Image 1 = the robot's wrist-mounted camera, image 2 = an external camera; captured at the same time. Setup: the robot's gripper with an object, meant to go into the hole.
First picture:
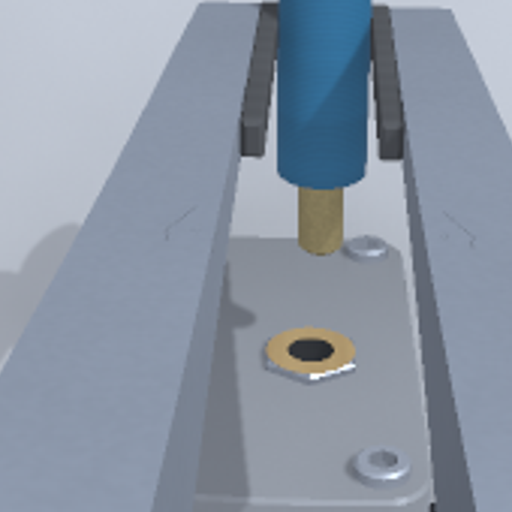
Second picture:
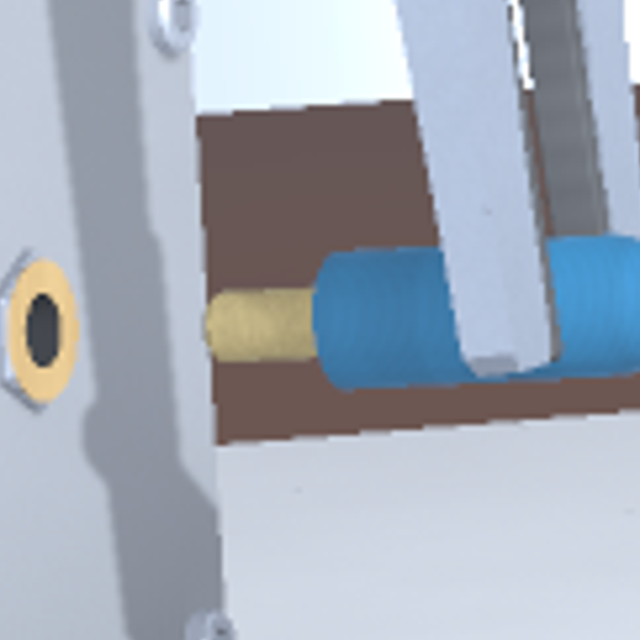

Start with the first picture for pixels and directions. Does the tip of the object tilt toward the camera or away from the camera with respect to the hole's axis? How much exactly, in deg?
away, 2.1°
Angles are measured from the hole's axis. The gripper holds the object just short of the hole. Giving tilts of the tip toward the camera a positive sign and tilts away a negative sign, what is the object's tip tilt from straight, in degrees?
-2.1°
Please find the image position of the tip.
(320, 248)
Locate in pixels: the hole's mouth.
(310, 350)
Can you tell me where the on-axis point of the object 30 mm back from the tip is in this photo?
(324, 21)
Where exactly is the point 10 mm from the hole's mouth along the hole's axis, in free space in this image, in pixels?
(311, 285)
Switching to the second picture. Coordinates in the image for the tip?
(213, 328)
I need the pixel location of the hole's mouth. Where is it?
(43, 330)
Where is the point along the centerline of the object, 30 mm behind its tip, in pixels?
(571, 307)
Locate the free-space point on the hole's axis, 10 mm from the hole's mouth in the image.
(156, 328)
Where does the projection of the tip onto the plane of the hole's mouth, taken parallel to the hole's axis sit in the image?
(37, 330)
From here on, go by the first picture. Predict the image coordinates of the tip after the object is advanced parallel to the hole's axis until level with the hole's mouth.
(318, 350)
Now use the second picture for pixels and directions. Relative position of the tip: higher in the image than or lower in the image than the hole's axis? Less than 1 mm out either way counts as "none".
none
